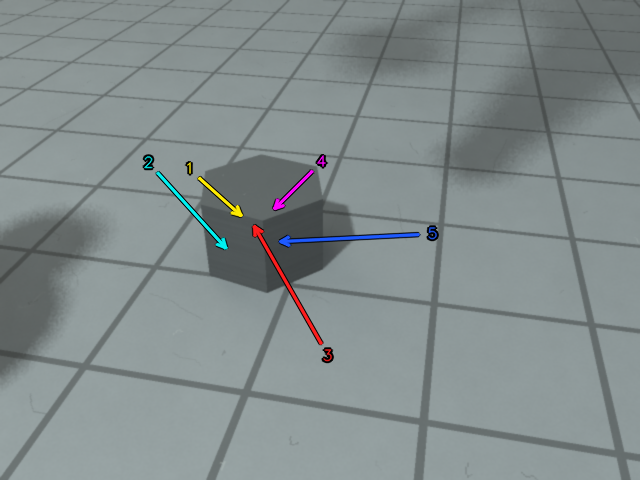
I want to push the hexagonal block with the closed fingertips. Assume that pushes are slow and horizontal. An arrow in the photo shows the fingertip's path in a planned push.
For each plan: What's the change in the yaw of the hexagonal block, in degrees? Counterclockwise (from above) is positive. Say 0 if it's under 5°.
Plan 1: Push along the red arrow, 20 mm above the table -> -14
